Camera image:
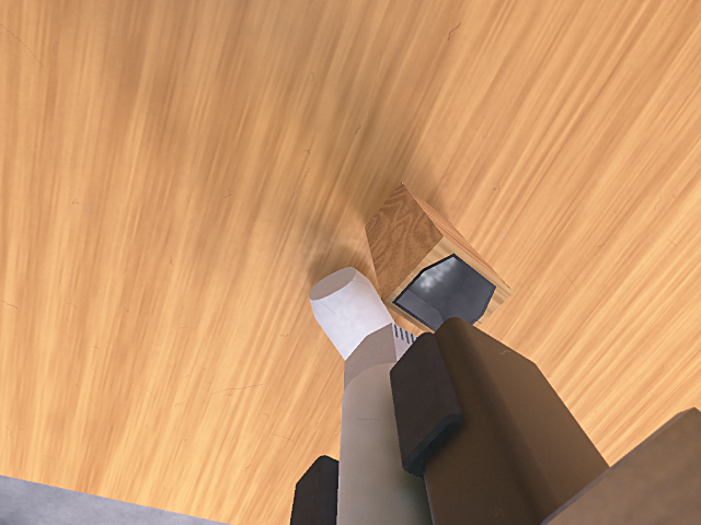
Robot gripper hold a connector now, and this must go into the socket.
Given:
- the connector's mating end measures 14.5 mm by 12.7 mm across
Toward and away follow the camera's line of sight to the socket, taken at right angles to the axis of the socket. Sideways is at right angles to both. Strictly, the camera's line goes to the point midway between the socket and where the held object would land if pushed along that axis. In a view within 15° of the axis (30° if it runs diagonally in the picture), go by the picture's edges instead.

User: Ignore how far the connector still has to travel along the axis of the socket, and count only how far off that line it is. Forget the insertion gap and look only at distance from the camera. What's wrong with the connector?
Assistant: Too far from the camera.

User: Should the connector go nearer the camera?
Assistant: Yes

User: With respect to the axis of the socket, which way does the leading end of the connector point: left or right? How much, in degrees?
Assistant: 4.6° right

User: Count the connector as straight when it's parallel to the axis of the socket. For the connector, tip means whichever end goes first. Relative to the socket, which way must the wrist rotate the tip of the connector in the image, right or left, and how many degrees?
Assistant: Left, 4.6 degrees

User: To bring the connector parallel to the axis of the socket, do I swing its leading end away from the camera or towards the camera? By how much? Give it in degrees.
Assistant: 3.2° away

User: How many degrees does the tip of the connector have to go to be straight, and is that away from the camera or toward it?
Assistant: 3.2°, away from the camera

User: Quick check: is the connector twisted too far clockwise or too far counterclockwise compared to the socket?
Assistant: counterclockwise

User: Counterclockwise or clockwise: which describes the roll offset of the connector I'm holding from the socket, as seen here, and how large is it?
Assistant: Counterclockwise, 5.0°.
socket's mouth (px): (448, 297)
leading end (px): (393, 355)
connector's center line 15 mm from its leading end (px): (401, 418)
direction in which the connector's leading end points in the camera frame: [0.00, -0.50, 0.87]
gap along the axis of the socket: 2 mm
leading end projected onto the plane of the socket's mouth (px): (392, 348)
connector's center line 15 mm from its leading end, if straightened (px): (407, 413)
